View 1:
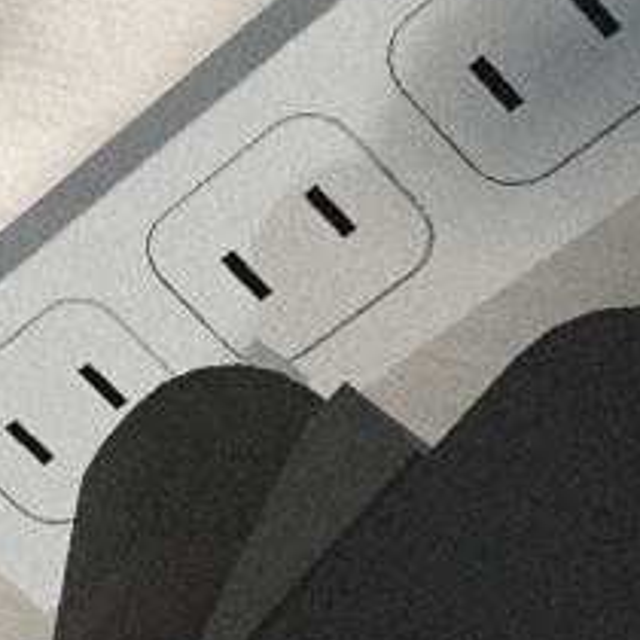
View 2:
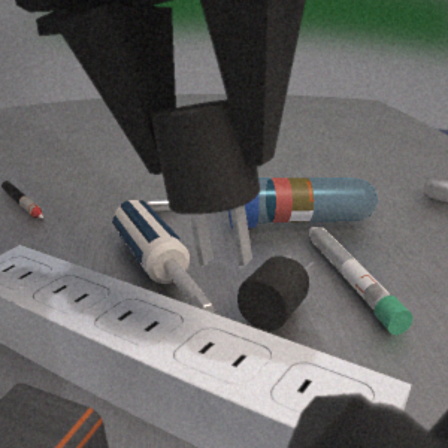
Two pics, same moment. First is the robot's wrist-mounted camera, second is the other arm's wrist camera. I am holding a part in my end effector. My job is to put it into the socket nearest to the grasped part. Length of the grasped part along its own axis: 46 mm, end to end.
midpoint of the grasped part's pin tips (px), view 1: (233, 410)
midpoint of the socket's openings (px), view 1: (287, 244)
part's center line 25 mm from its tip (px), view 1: (237, 547)
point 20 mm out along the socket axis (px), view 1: (266, 333)
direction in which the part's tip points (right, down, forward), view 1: [0.00, -0.23, 0.97]
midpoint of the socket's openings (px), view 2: (222, 354)
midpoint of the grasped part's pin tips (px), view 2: (226, 263)
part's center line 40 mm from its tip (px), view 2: (202, 127)
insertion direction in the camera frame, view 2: [-0.04, 0.82, 0.58]
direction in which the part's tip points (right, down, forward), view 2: [0.14, 0.86, 0.48]
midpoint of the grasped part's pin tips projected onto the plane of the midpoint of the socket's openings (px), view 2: (224, 356)
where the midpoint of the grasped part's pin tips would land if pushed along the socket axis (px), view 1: (275, 245)
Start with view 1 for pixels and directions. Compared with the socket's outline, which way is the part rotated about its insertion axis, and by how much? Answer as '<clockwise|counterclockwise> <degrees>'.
counterclockwise 9
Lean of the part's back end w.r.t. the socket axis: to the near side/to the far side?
near side
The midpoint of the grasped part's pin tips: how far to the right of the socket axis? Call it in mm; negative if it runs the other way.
-1.3
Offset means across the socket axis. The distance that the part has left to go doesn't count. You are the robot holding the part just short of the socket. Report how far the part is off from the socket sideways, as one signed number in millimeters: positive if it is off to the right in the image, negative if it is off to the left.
-1.3 mm
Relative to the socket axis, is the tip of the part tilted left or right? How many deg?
left, 7°
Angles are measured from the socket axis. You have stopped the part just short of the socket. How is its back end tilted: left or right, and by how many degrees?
Right, 7°
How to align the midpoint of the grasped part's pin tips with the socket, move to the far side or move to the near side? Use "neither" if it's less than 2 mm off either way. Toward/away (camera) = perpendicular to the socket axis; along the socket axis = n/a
neither
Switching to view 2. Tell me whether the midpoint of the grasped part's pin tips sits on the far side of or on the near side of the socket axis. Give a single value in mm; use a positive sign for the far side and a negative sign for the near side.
-1.3
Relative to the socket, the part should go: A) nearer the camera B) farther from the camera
B
